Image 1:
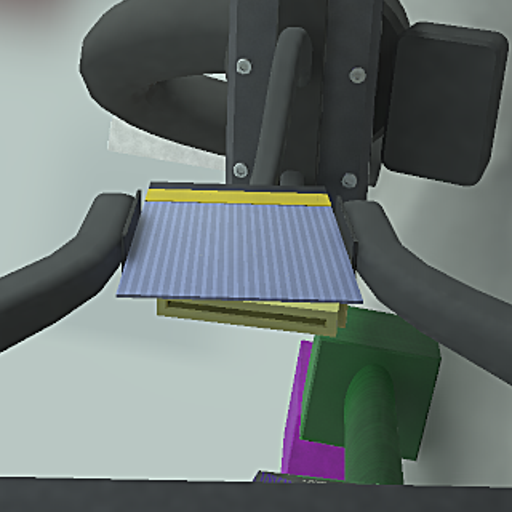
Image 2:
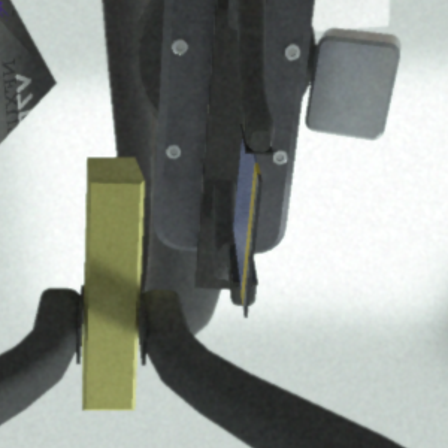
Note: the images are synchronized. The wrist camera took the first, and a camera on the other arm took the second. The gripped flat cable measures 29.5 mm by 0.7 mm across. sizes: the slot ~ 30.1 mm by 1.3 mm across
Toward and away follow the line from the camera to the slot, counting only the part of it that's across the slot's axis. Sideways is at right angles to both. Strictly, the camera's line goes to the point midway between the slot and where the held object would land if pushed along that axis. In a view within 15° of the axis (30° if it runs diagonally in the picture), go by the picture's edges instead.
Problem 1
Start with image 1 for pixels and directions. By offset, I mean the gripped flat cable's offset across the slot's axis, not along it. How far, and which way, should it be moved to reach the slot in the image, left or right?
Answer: 9 mm right
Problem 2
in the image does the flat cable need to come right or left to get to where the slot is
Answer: right
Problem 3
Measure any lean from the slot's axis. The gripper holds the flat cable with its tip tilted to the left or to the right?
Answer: The tip is tilted to the left.
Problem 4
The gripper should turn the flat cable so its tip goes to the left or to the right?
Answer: So the tip goes to the right.
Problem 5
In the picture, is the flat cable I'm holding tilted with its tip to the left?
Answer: Yes
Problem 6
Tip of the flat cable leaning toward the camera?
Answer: No
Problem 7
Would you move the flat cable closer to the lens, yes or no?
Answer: No
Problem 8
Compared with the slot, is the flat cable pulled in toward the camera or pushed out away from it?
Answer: Pulled in
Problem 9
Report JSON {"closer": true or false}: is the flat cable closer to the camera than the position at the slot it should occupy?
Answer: {"closer": true}
